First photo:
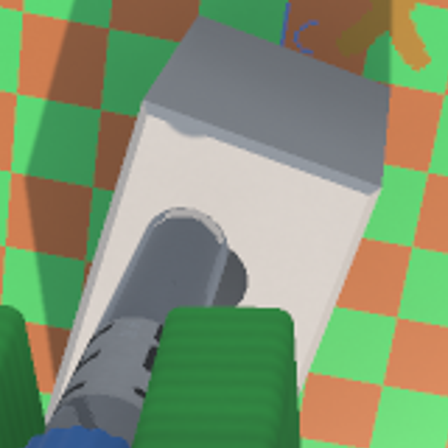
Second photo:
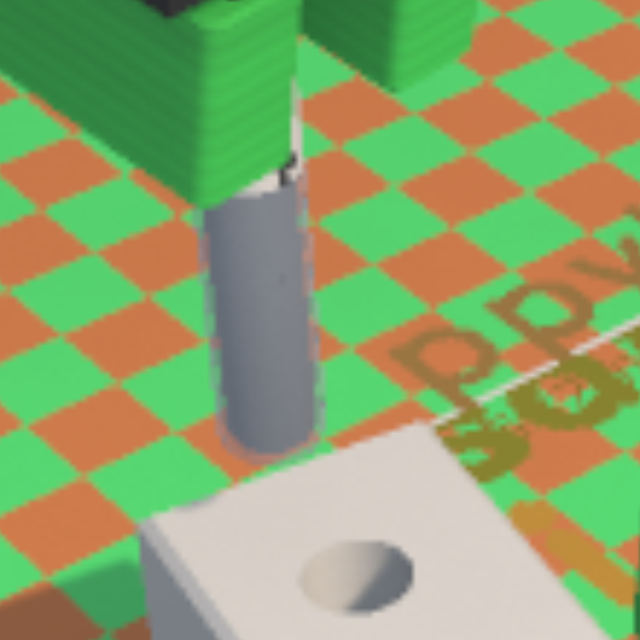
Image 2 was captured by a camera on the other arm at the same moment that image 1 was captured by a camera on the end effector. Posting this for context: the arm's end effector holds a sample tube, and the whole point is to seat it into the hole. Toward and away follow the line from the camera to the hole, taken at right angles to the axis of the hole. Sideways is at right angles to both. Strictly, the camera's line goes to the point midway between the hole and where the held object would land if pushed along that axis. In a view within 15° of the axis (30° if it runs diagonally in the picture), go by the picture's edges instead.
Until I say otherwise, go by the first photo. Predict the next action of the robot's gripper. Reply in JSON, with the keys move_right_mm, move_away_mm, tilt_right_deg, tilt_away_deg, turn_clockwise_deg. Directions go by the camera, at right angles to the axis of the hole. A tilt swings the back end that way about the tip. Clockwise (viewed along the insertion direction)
{"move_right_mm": 3.4, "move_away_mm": 8.3, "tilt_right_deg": 0, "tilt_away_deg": 0, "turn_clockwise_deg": 0}
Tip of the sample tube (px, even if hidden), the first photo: [186, 244]
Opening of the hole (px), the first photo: [205, 279]
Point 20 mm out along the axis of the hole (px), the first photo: [177, 356]
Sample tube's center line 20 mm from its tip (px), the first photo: [153, 324]
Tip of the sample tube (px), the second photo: [273, 435]
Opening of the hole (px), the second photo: [357, 576]
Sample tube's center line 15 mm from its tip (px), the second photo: [259, 294]
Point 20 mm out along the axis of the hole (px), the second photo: [342, 394]
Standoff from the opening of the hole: 11.1 mm
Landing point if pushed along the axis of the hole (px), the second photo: [283, 534]
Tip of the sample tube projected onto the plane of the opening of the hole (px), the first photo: [202, 207]
